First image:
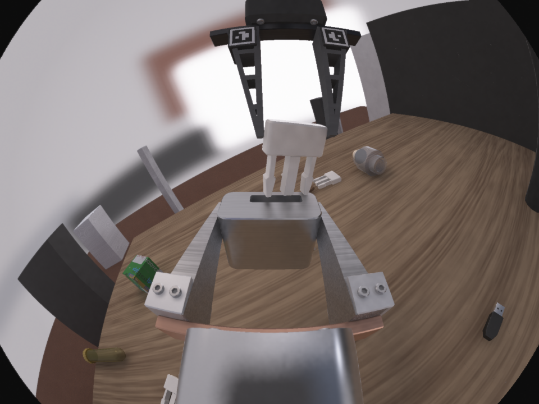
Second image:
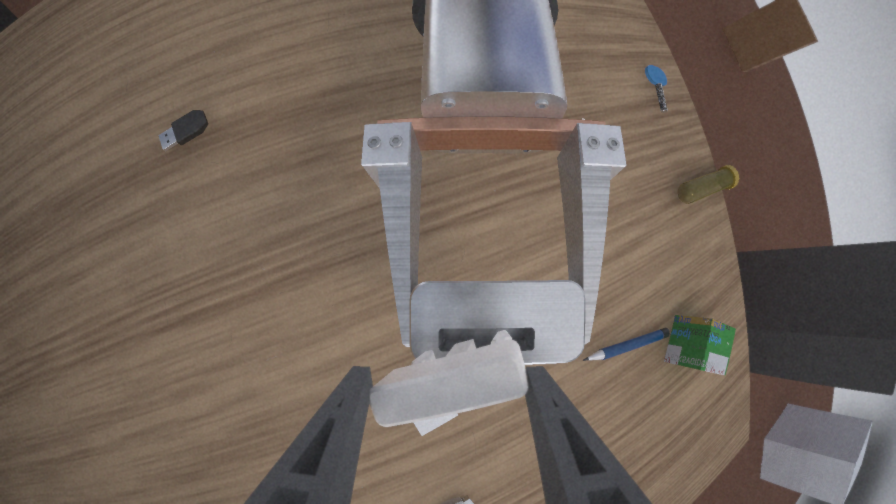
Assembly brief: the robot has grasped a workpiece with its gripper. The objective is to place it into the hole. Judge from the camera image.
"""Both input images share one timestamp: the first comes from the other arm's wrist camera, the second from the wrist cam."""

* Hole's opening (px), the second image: [487, 339]
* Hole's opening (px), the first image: [276, 198]
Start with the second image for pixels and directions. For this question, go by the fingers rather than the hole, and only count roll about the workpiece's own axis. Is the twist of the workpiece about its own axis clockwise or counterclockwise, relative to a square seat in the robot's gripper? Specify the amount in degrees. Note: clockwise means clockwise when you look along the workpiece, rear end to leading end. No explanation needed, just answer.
Counterclockwise, 17°
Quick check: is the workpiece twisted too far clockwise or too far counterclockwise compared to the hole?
counterclockwise
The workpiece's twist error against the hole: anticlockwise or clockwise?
The twist error is anticlockwise.
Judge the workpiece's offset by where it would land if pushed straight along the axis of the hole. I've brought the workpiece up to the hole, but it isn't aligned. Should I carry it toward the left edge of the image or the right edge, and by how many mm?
The right edge, 7 mm
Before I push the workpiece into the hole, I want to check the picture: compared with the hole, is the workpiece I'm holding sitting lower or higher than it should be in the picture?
lower
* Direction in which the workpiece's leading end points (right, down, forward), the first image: [-0.11, 0.84, 0.53]
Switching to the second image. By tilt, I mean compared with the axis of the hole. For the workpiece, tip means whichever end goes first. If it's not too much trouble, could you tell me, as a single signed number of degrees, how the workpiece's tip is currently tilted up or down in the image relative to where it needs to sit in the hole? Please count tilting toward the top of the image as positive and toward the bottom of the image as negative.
+2°
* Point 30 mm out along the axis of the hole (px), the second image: [492, 357]
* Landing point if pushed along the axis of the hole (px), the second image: [467, 350]
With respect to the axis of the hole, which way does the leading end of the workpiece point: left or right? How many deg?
Right, 6°
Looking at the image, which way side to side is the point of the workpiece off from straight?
Right
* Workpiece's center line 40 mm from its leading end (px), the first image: [296, 131]
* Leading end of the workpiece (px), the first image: [286, 193]
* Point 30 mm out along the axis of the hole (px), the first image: [276, 153]
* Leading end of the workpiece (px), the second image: [467, 351]
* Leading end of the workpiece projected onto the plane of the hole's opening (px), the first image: [286, 195]
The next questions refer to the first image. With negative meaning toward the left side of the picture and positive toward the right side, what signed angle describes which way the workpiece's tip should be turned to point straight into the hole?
+6°
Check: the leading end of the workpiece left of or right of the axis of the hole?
Right
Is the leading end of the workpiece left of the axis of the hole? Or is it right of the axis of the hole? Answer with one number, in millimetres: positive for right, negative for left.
6
